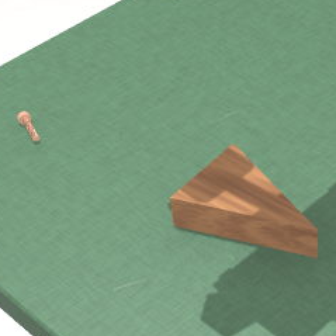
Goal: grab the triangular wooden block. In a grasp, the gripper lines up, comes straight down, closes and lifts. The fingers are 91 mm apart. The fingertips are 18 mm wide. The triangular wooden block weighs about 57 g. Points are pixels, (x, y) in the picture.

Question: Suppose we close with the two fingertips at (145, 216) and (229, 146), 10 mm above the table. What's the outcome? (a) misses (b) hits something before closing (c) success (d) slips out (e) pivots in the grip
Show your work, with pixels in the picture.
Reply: Way in: clear.
Between the pads: nothing. They close 5 mm to the side of it.
Answer: a
